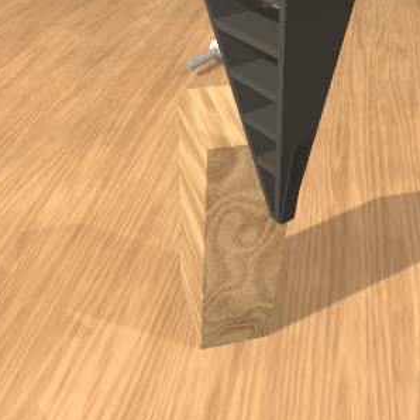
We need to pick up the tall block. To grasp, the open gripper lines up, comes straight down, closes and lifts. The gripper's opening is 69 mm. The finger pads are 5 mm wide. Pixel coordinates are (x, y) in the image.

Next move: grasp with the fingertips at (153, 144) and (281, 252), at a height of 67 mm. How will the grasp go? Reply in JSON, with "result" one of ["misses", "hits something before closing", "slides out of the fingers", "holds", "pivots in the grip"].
{"result": "holds"}
